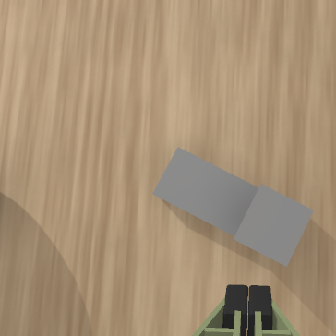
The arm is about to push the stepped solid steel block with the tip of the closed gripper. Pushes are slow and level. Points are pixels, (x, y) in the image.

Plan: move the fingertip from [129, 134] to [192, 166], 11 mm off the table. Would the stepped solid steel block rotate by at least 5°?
No
